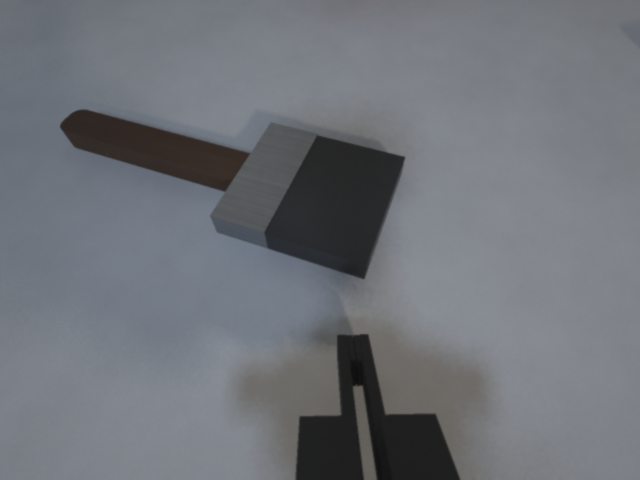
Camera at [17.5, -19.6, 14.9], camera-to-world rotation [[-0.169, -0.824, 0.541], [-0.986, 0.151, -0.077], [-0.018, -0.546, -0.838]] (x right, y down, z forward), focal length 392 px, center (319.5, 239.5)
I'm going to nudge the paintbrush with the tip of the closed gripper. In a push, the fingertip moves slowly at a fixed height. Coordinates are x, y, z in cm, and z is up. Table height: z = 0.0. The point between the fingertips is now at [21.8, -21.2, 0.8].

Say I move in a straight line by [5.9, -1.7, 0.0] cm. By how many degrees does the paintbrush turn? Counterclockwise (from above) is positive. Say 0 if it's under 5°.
14

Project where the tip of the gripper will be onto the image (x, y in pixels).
[360, 212]

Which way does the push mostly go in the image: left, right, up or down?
up

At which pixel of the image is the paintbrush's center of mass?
[255, 177]

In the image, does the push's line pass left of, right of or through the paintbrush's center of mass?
Right of it

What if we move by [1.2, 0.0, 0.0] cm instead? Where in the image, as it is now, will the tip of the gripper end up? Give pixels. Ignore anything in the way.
[345, 315]

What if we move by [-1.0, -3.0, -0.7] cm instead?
[435, 364]
